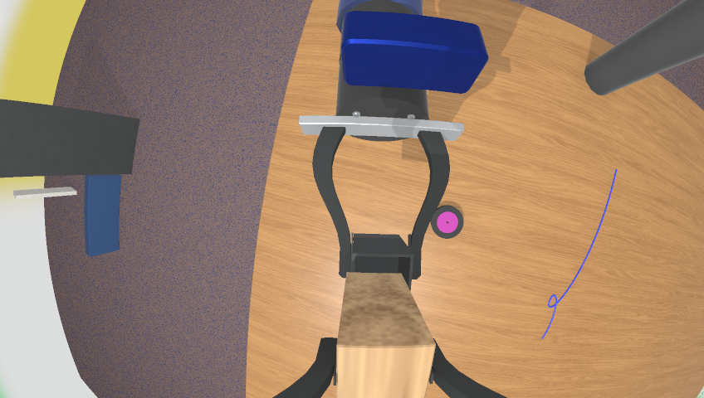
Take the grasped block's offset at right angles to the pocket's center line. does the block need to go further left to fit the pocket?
no
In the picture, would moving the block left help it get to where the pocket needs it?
No
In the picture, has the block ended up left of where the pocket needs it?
Yes
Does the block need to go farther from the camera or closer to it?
Closer to the camera, by 6.9 mm.
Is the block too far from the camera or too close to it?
Too far from the camera, by 6.9 mm.
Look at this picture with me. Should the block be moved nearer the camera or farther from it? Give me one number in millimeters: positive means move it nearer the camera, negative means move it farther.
+6.9 mm
